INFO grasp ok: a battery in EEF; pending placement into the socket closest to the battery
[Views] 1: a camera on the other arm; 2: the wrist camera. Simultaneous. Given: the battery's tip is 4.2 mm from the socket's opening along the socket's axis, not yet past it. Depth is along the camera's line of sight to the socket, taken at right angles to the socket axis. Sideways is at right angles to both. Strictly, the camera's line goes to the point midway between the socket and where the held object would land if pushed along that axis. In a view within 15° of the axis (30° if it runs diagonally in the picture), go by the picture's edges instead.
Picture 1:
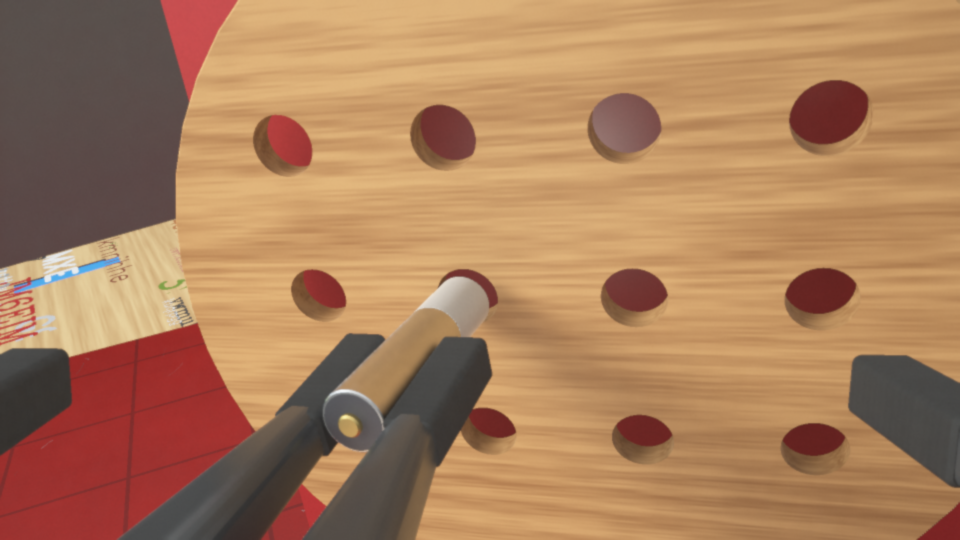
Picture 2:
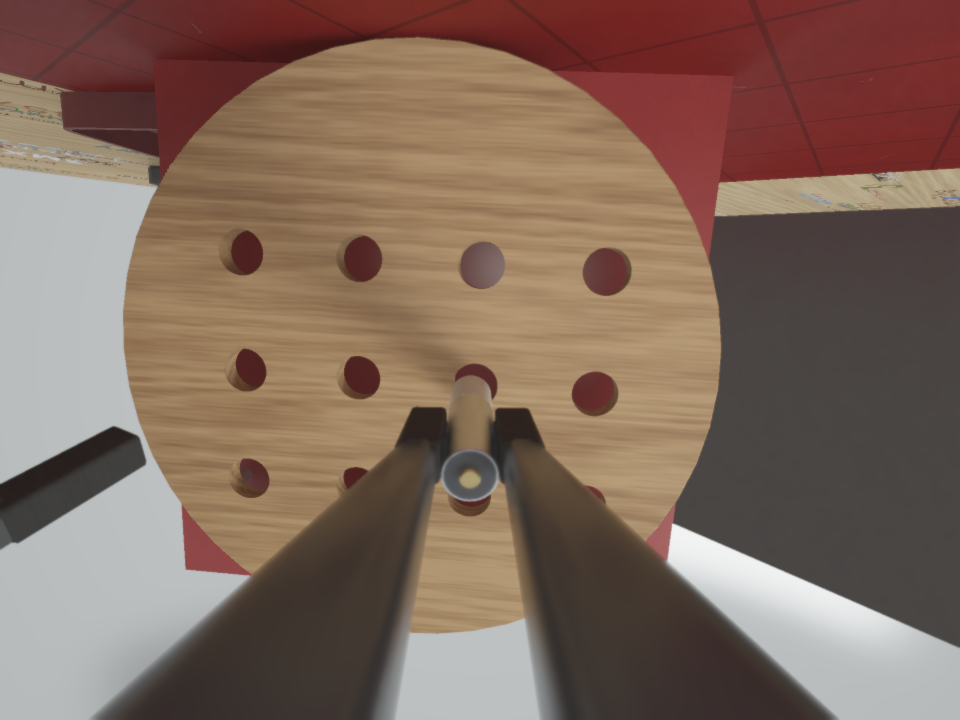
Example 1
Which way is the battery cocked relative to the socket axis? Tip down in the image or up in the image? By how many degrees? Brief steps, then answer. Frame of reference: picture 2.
Tip at [470, 394]
30 mm back along its center line: [470, 442]
If it were straight, that would be at [457, 430]
The difference has a component of 12.0 px down in the image
At about 4.68 px/mm, that's 12.0 / 4.68 = 2.6 mm
Its rear end leans asin(2.6 / 30) = 5° that way, so its tip points up in the image
Answer: 5° up
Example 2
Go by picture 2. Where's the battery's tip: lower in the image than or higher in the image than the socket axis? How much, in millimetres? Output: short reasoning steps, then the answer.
Tip at [470, 394], socket at [474, 385]
Gap along the axis ≈ 4.2 mm
Pushed straight in, it lands at [472, 390]
Its miss has a component of 4.4 px down in the image
Scale that way ≈ 3.58 px/mm
Offset = 4.4 / 3.58 = 1.2 mm
Answer: 1.2 mm lower
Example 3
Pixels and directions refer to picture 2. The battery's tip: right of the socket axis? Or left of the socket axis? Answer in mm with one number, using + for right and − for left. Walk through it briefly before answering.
Tip at [470, 394], socket at [474, 385]
Gap along the axis ≈ 4.2 mm
Pushed straight in, it lands at [472, 390]
Its miss has a component of 2.8 px left
Scale that way ≈ 3.66 px/mm
Offset = 2.8 / 3.66 = 0.8 mm
Answer: -0.8
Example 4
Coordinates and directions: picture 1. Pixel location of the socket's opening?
[467, 297]
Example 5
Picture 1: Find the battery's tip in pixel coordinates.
[464, 301]
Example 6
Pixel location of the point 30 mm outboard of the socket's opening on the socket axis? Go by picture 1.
[418, 382]
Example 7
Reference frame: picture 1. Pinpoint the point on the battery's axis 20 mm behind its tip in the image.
[420, 348]
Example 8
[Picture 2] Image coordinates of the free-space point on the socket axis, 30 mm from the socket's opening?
[463, 418]
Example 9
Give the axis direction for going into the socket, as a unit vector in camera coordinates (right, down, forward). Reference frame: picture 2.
[0.07, -0.18, 0.98]
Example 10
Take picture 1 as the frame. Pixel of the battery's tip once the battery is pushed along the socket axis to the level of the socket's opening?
[469, 291]
